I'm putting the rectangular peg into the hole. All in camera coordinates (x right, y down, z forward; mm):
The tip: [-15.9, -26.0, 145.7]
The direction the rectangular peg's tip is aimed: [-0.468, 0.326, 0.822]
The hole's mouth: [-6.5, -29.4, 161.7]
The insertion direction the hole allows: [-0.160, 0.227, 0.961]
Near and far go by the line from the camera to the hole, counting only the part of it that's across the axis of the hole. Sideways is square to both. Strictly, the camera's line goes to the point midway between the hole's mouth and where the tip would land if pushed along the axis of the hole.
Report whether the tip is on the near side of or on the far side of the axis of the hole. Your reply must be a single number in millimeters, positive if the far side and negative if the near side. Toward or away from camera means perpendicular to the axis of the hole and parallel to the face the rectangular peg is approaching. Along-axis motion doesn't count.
-9
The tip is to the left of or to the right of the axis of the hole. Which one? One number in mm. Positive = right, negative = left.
-10
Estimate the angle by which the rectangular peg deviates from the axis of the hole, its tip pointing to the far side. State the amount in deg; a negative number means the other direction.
-11
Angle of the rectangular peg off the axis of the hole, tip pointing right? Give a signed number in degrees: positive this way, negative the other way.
-17
